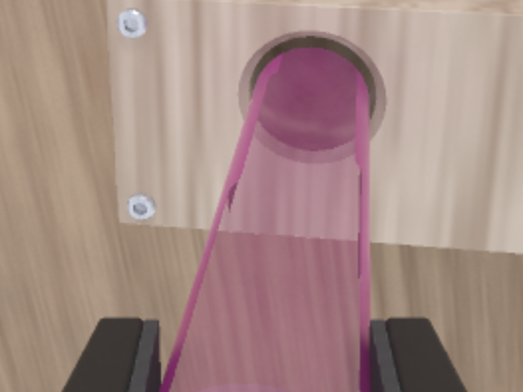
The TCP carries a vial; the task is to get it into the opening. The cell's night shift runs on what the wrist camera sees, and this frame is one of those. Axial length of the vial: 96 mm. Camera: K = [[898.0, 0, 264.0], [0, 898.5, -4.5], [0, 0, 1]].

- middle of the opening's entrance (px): [311, 99]
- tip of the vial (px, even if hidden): [311, 99]
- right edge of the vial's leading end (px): [362, 108]
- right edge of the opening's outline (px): [375, 109]
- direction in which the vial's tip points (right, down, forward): [0.11, -0.28, 0.95]
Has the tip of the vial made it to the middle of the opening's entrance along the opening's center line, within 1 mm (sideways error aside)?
yes
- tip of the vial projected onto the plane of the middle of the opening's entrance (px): [311, 98]
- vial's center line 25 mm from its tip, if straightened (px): [301, 165]
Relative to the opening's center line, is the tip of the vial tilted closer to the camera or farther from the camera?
farther
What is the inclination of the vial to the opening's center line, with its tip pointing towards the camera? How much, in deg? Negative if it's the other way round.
-4
